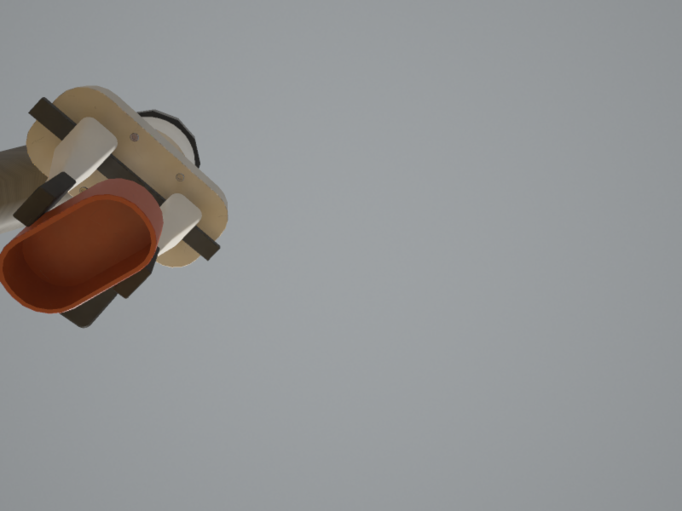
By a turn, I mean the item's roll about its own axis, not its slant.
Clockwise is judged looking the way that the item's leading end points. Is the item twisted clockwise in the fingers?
no

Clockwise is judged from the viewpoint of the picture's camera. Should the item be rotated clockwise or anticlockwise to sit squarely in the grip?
anticlockwise

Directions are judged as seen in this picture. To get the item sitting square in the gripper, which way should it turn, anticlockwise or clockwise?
anticlockwise

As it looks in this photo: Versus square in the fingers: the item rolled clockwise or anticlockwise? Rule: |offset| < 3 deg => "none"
clockwise
